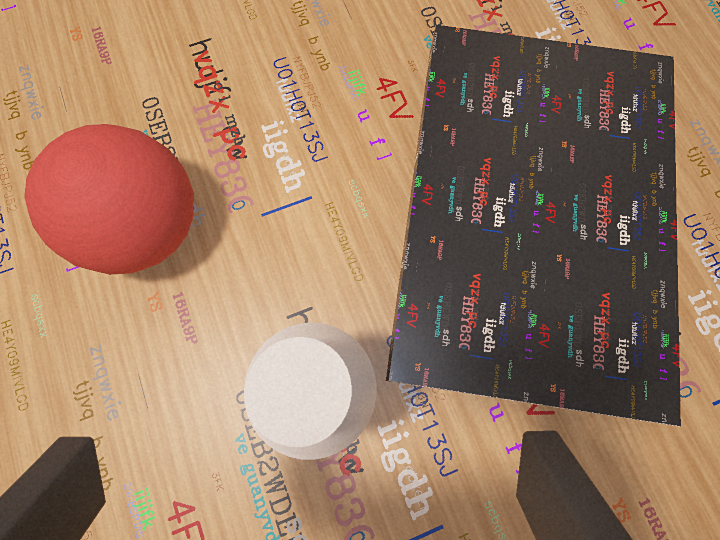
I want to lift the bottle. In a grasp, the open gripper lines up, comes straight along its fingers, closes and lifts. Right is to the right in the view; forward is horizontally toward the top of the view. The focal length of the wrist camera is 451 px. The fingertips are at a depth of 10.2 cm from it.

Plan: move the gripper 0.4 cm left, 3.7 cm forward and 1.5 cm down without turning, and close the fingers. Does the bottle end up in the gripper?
No
